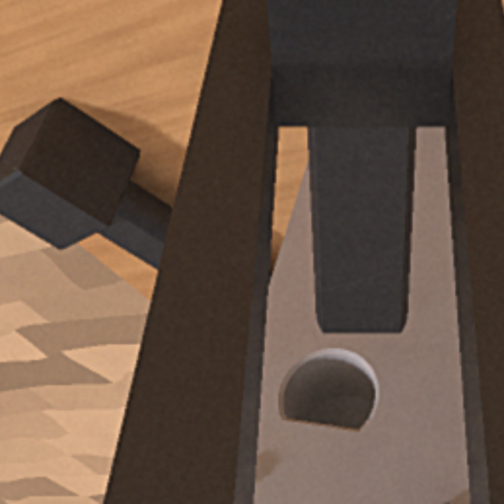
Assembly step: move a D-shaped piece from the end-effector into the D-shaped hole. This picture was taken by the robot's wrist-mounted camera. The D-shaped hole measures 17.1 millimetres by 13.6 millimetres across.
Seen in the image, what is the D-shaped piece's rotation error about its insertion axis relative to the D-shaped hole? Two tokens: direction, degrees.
anticlockwise 13

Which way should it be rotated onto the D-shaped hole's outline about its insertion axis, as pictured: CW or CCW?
CW

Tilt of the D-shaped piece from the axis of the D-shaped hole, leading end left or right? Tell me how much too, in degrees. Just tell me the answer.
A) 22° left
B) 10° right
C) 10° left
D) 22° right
C

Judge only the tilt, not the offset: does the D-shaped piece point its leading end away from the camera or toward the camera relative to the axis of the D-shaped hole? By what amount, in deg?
2° toward

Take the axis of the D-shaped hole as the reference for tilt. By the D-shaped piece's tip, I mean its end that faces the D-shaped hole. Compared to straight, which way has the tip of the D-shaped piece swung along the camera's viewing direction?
Toward the camera

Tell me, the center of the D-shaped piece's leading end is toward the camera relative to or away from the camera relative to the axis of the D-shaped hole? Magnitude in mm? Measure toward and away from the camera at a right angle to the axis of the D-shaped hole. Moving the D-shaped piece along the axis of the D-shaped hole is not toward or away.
3.2 mm away

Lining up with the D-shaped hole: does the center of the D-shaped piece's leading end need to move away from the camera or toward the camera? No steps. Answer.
toward

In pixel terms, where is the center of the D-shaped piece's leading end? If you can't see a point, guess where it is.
[361, 310]

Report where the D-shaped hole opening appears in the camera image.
[328, 395]

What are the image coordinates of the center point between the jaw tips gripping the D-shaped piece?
[361, 20]

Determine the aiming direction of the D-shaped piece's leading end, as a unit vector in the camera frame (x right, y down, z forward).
[0.00, 0.74, 0.67]

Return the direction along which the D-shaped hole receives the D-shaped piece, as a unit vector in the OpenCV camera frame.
[0.15, 0.67, 0.72]

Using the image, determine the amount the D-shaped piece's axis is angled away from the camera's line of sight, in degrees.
34

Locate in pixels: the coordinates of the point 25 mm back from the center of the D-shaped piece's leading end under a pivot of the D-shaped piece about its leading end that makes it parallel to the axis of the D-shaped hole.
[337, 230]

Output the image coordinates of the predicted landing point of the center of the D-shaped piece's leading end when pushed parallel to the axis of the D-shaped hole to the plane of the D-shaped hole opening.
[376, 359]
